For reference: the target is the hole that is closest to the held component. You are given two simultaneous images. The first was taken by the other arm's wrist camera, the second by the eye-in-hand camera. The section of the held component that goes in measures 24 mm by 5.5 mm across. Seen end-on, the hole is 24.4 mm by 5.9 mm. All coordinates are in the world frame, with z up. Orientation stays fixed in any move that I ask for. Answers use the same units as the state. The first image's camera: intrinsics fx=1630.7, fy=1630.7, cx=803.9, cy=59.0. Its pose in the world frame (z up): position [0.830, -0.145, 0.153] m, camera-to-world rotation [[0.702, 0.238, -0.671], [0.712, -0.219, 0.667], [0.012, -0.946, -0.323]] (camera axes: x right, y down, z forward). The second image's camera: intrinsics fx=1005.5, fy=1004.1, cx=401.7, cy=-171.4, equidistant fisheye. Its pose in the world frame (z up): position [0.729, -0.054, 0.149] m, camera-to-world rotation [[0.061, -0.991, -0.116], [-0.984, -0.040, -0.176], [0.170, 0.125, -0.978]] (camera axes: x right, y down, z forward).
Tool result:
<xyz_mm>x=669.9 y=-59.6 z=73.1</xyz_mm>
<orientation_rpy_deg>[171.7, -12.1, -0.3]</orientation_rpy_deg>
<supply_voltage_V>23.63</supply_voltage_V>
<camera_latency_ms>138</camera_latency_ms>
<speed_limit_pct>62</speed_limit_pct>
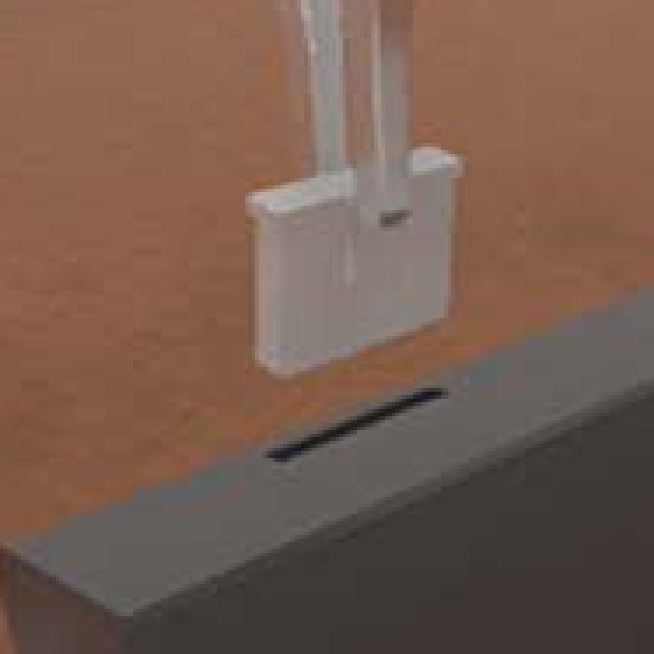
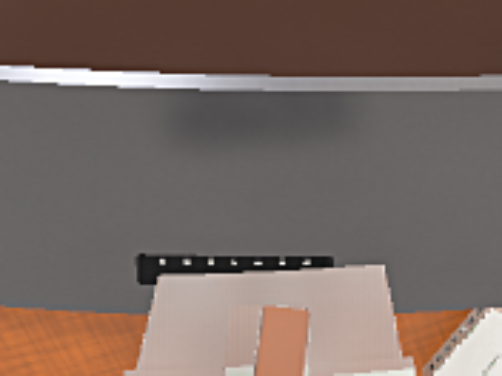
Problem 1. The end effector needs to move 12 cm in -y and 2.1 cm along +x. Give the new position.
x=690.9 y=-179.6 z=73.1
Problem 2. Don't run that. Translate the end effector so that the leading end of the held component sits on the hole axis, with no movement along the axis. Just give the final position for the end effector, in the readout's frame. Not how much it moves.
x=658.1 y=-55.9 z=69.7
